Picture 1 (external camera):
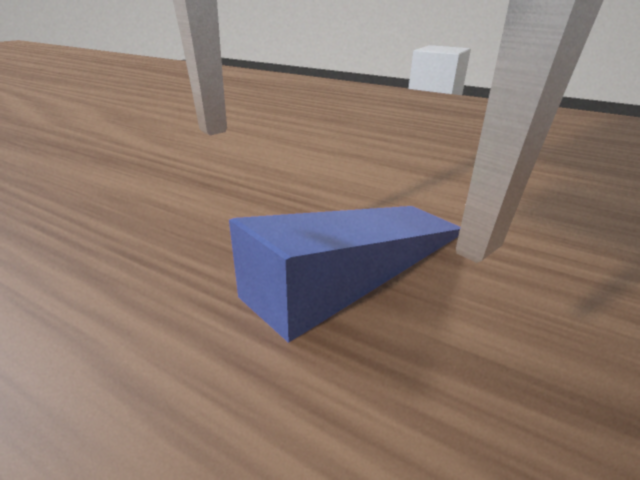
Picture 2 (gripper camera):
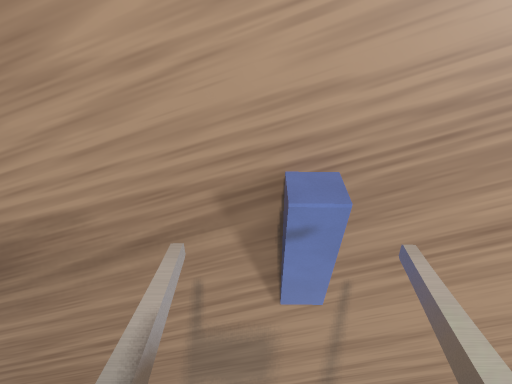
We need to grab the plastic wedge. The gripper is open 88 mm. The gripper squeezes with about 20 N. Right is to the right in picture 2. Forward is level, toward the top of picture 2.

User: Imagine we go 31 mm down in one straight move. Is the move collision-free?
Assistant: Yes.
